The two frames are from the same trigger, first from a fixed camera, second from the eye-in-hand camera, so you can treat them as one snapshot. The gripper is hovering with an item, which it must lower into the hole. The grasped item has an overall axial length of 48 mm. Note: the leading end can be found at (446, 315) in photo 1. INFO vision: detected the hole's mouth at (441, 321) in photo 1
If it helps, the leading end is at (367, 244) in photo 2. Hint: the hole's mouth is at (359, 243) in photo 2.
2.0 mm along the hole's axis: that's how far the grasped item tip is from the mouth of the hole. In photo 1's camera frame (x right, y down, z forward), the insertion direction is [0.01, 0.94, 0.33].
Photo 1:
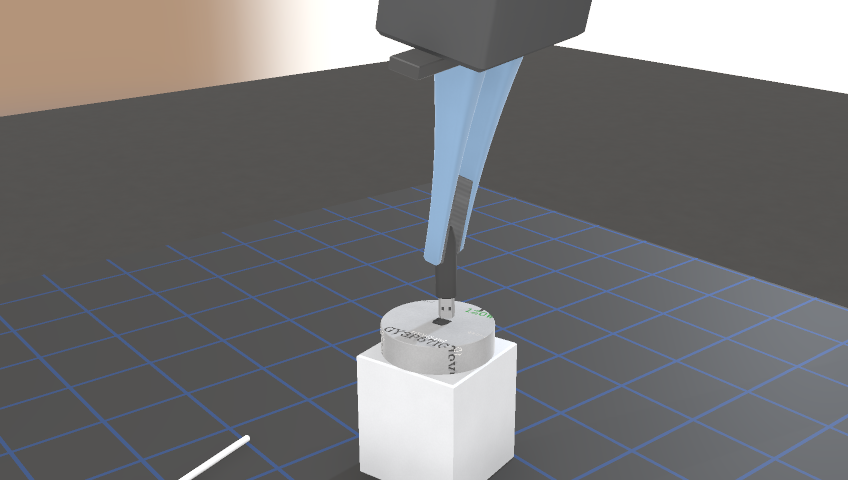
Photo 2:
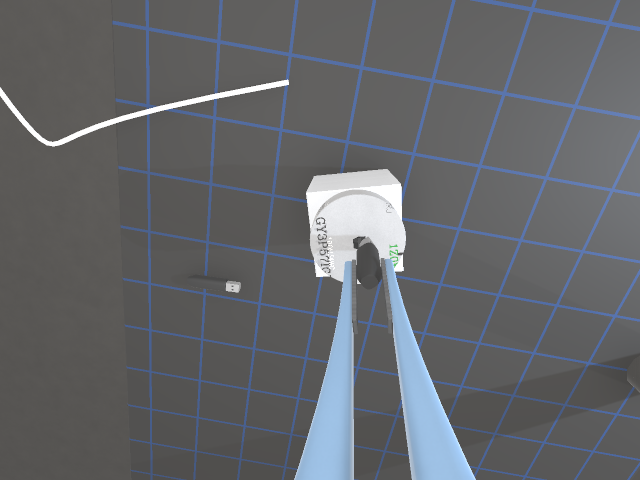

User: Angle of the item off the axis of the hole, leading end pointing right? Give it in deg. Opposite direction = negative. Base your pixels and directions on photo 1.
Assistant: +1.0
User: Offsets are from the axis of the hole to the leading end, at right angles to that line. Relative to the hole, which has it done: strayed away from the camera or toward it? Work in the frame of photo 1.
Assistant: away
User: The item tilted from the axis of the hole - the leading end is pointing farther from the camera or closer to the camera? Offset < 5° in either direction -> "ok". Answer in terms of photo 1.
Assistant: ok
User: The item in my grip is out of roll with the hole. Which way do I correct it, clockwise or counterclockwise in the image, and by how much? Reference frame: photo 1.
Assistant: Clockwise, by 31.2°.
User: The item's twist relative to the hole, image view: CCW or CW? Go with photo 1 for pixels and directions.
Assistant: CCW
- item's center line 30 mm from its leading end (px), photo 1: (445, 261)
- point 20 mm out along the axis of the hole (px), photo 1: (441, 285)
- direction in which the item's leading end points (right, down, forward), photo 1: [0.03, 0.93, 0.38]
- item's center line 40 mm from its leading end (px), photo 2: (369, 274)
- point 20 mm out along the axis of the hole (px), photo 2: (361, 255)
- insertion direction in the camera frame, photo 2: [0.06, -0.34, 0.94]
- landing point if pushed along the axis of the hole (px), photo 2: (366, 243)
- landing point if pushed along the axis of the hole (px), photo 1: (446, 319)
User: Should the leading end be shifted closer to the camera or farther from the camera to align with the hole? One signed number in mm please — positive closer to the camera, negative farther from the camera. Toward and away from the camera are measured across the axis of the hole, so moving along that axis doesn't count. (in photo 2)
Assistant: +0.9
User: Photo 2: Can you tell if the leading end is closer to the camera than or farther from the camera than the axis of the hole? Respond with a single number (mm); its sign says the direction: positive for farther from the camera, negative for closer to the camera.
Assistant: +0.9
